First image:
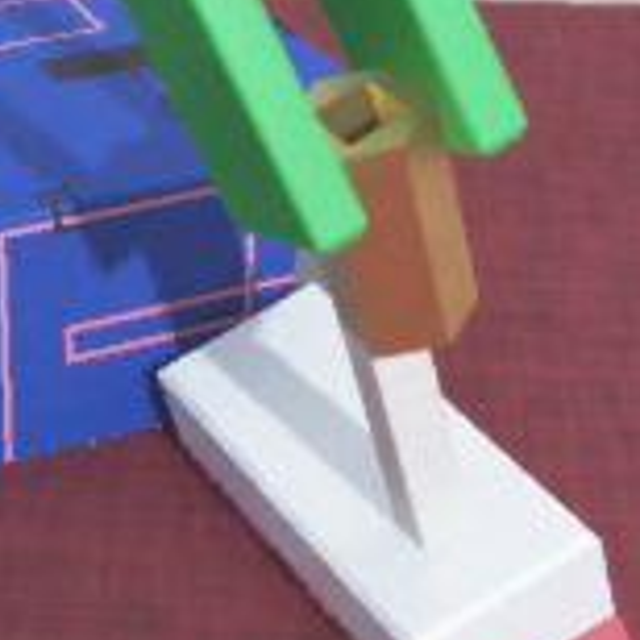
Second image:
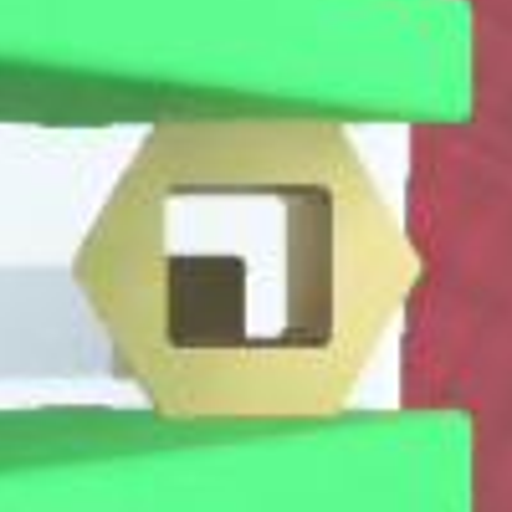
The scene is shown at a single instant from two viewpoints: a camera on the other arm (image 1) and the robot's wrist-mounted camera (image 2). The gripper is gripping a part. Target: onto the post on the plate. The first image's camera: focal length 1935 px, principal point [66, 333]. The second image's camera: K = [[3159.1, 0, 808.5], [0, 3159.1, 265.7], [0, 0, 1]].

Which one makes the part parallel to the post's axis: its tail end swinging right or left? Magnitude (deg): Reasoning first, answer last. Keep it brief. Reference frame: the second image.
Leading end at [214, 266]
20 mm back along its center line: [241, 266]
If it were straight, that would be at [220, 258]
The difference has a component of 21.3 px right
At about 23.89 px/mm, that's 21.3 / 23.89 = 0.9 mm
Its tail end leans asin(0.9 / 20) = 3° that way, so its leading end points left
Answer: 3° left
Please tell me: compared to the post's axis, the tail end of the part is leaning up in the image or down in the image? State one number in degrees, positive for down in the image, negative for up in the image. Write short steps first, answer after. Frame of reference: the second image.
Leading end at [214, 266]
20 mm back along its center line: [241, 266]
If it were straight, that would be at [220, 258]
The difference has a component of 7.6 px down in the image
At about 23.5 px/mm, that's 7.6 / 23.5 = 0.3 mm
Its tail end leans asin(0.3 / 20) = 1° that way, so its leading end points up in the image
Answer: 1
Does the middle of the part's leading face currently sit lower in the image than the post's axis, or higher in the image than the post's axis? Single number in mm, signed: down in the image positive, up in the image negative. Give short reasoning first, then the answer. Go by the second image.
Leading end at [214, 266], post at [179, 317]
Gap along the axis ≈ 0.4 mm
Pushed straight on, it lands at [214, 266]
Its miss has a component of 51.6 px up in the image
Scale that way ≈ 20.49 px/mm
Offset = 51.6 / 20.49 = 2.5 mm
Answer: -2.5
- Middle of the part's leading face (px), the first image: [408, 312]
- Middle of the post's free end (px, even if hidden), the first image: [379, 320]
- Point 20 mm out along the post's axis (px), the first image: [336, 165]
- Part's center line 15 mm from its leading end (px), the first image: [380, 201]
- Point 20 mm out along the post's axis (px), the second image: [179, 317]
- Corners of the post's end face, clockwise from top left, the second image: [114, 250], [247, 255], [243, 384], [110, 381]
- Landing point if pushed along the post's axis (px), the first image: [409, 316]
